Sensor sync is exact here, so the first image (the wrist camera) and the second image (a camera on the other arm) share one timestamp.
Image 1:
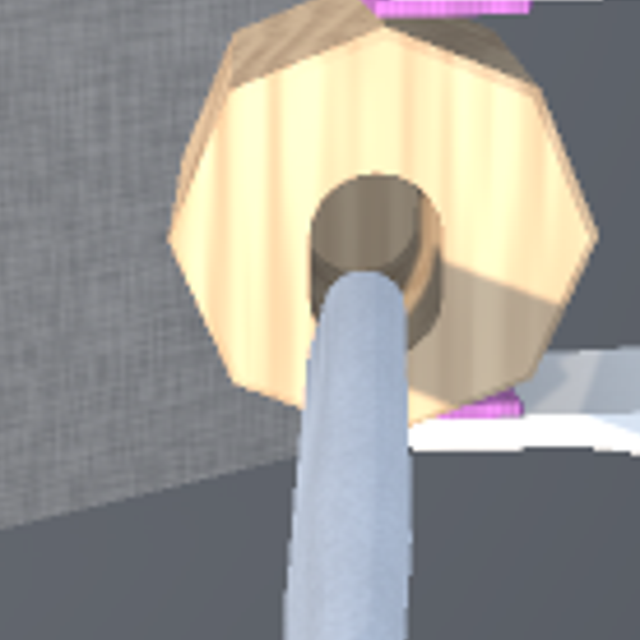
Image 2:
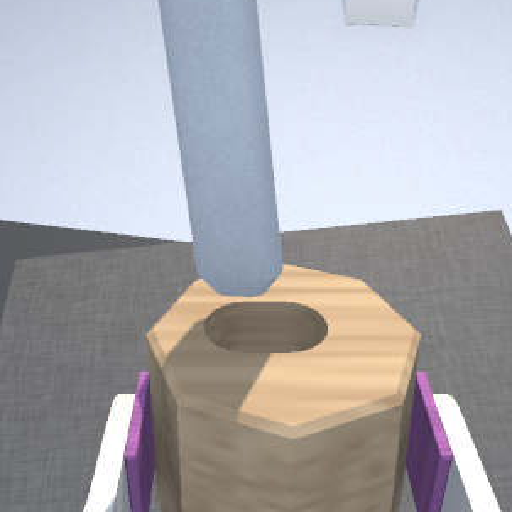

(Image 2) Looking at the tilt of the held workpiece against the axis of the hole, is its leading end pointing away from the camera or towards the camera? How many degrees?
towards, 4°
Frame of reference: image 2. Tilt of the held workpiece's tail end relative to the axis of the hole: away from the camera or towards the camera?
away
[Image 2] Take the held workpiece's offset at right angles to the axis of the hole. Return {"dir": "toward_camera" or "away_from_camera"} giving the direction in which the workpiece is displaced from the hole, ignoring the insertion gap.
{"dir": "away_from_camera"}
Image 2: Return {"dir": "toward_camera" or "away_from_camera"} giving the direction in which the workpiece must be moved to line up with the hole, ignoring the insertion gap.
{"dir": "toward_camera"}
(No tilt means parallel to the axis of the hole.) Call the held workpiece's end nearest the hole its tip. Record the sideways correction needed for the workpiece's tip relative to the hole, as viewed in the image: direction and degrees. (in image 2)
Left, 6°
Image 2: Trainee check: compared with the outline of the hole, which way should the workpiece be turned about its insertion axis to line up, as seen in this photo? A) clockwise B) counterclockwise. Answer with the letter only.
B
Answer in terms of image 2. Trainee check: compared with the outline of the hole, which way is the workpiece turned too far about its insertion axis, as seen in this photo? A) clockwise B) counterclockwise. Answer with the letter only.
A
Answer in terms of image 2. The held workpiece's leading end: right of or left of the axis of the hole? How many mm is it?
left, 4 mm
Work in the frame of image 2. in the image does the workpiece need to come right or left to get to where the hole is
right
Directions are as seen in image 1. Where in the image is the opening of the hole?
[376, 267]
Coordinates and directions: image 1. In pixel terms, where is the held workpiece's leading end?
[355, 320]
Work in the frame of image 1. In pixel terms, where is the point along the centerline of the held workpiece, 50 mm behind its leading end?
[348, 561]
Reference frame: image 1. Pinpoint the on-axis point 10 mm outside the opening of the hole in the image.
[381, 293]
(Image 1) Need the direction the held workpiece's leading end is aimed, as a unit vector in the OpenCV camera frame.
[0.04, -0.31, 0.95]
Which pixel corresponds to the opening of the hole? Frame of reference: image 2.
[265, 325]
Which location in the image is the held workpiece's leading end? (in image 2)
[241, 289]
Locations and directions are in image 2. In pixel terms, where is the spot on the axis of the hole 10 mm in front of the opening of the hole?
[266, 278]
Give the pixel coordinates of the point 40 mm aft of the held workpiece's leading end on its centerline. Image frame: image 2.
[216, 74]
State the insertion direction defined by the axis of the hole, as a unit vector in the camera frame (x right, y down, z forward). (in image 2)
[0.00, 0.93, 0.37]
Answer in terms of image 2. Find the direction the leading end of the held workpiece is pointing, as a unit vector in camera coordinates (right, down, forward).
[0.11, 0.95, 0.30]
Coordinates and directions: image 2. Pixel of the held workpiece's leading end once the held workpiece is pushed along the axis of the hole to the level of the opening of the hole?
[241, 317]
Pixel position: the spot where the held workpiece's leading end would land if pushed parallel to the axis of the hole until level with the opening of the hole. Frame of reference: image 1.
[353, 303]
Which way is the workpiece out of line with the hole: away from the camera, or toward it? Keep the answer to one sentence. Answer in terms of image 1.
It is out of line away from the camera.
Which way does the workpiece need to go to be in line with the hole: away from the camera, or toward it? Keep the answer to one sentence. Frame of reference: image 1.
It needs to go toward the camera.
